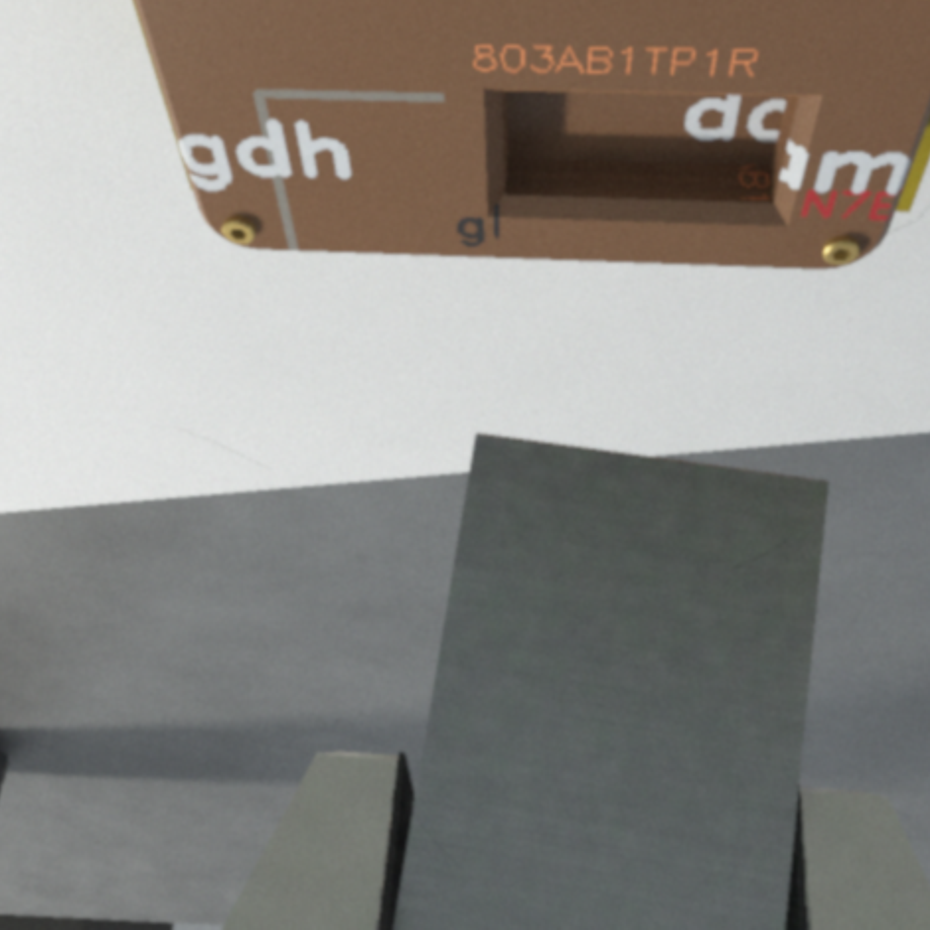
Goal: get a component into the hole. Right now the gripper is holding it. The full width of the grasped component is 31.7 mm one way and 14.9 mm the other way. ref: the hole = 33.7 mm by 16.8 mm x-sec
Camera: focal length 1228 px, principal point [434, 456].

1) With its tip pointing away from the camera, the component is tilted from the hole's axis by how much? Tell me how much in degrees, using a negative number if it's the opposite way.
-19

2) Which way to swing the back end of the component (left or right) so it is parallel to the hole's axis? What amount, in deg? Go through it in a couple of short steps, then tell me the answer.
Tip at [644, 473]
30 mm back along its center line: [601, 792]
If it were straight, that would be at [641, 779]
The difference has a component of 41.1 px left
At about 11.65 px/mm, that's 41.1 / 11.65 = 3.5 mm
Its back end leans asin(3.5 / 30) = 7° that way, so its tip points right
Final answer: Right, 7°

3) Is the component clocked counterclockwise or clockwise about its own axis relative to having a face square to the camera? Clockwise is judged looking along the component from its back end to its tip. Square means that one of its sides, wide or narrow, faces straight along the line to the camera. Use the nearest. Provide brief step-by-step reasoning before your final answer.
Across its tip, its midline runs from [481, 451] to [813, 497]
Square to the camera, that would run from [481, 452] to [813, 496]
So it's rolled about 2° clockwise
Final answer: Clockwise

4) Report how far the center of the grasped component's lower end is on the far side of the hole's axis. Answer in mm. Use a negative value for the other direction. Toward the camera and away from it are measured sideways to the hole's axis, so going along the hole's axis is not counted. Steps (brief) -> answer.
Tip at [644, 473], hole at [642, 160]
Gap along the axis ≈ 46.9 mm
Pushed straight in, it lands at [647, 133]
Its miss has a component of 27.4 px closer to the camera
Scale that way ≈ 6.38 px/mm
Offset = 27.4 / 6.38 = 4.3 mm
Final answer: -4.3

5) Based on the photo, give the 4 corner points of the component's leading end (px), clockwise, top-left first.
[475, 431], [829, 479], [798, 512], [486, 468]

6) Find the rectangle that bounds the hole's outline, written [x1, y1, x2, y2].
[501, 102, 800, 214]

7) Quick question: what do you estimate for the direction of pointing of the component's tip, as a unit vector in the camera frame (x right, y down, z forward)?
[0.17, -0.96, 0.22]

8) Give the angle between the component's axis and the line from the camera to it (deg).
77°
